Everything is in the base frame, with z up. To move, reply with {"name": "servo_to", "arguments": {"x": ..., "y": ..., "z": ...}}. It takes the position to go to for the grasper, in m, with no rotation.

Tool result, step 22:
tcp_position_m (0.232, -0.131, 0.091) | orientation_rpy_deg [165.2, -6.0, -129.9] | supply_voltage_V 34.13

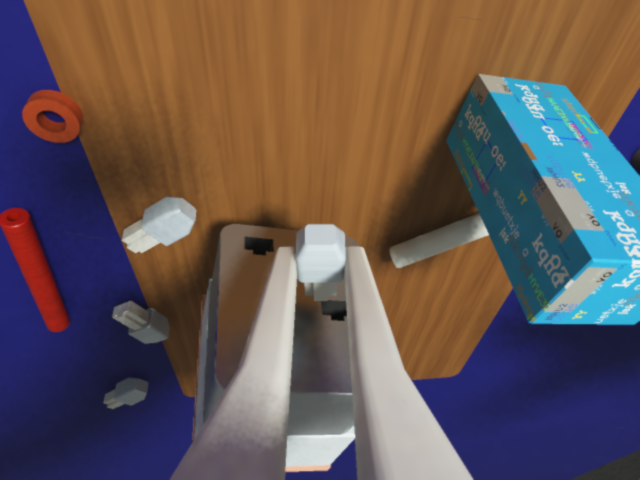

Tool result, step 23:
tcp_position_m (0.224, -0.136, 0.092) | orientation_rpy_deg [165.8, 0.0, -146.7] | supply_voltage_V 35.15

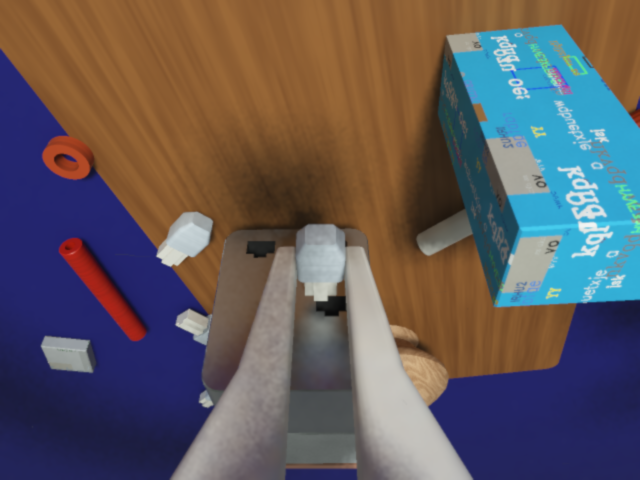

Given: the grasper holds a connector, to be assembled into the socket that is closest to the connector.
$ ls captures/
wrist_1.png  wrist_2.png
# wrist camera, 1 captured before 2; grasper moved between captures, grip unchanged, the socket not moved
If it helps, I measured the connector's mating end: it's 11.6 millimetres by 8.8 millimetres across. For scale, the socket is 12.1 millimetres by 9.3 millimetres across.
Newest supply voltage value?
35.15 V
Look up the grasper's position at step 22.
(0.232, -0.131, 0.091)
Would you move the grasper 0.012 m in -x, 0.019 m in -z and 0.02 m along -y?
{"name": "servo_to", "arguments": {"x": 0.212, "y": -0.156, "z": 0.073}}
